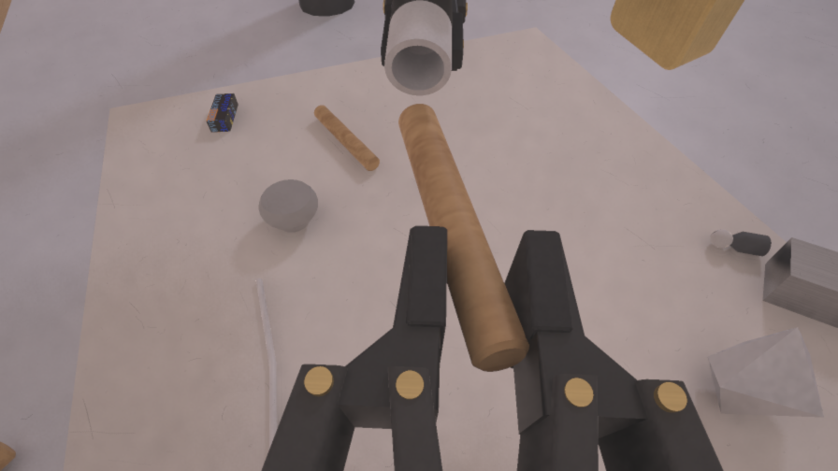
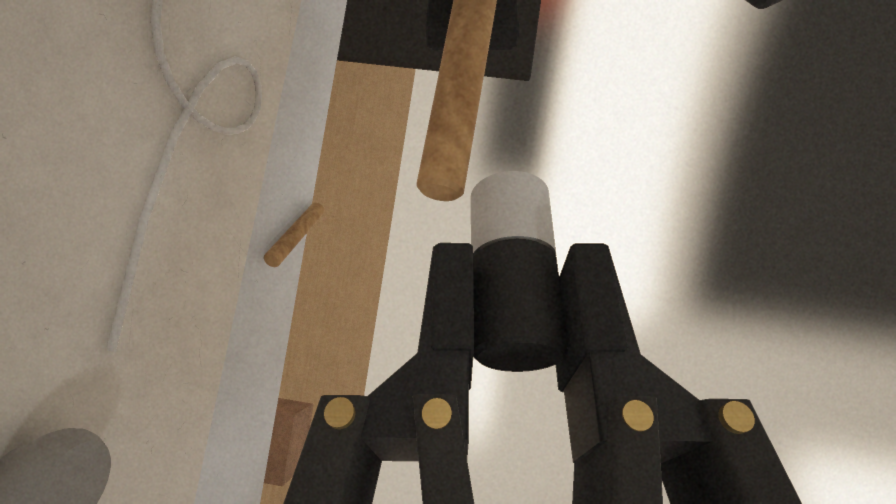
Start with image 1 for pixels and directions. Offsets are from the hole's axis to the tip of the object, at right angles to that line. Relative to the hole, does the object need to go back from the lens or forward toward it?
Forward toward the lens, 17 mm.
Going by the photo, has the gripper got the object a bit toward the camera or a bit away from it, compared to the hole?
A bit away from the camera, 17 mm.
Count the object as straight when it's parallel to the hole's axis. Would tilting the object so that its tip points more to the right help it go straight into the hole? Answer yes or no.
yes
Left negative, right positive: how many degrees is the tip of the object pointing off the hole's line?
-14.0°
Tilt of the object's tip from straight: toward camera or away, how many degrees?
Away, 9.9°
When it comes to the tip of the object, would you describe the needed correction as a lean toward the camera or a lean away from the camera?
Toward
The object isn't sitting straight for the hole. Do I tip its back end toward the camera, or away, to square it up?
Away
